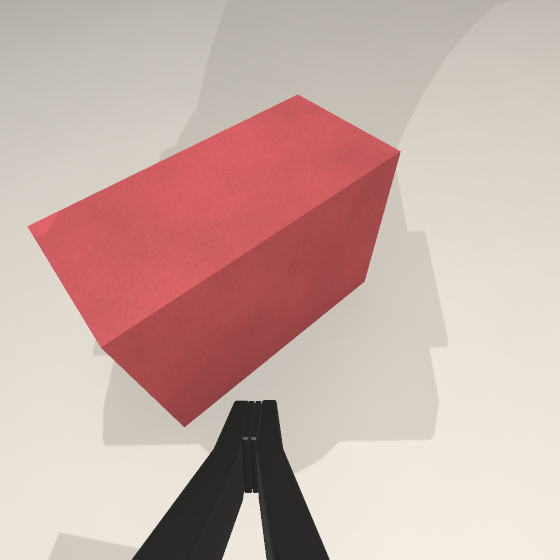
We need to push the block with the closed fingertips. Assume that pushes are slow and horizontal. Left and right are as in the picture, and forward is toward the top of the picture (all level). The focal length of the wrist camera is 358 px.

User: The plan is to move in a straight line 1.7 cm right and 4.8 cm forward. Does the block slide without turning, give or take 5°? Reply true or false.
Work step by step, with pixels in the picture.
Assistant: The push goes from [256, 424] to [309, 284].
In the picture, it goes mostly up.
The center of mass is at [240, 261]. Projected to the push's height, it's at [246, 287].
The push's line passes right of the center of mass.
Pushing up, right of the center of mass, turns it counterclockwise.
Answer: false
